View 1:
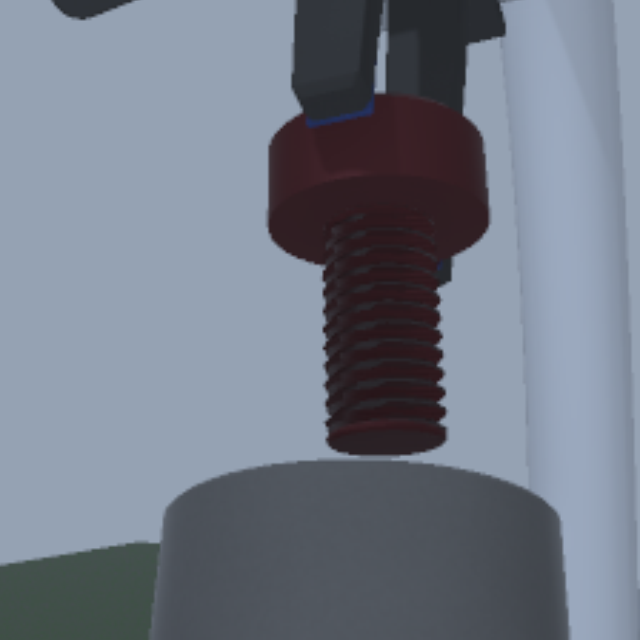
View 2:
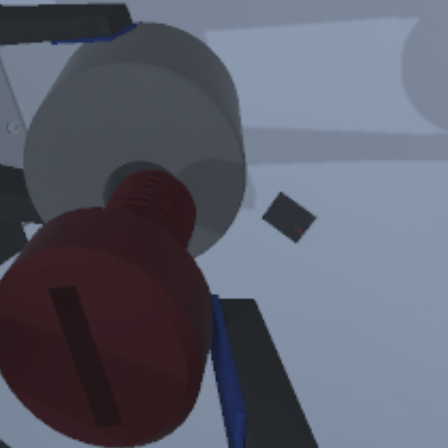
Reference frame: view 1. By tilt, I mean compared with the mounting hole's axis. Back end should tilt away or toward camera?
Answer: away
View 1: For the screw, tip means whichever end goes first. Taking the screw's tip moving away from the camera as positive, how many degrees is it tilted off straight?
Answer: 8°
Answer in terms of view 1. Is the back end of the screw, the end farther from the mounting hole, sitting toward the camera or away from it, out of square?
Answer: Toward the camera
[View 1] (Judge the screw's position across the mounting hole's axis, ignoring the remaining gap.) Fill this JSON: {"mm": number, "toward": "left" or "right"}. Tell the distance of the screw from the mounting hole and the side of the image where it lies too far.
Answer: {"mm": 3.6, "toward": "left"}
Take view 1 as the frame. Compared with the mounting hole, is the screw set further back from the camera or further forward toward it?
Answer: Further back
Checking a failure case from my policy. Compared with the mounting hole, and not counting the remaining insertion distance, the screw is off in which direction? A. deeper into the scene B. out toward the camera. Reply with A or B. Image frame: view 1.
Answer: A
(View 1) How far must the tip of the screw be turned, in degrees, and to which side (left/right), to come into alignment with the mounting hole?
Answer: 2 degrees, left
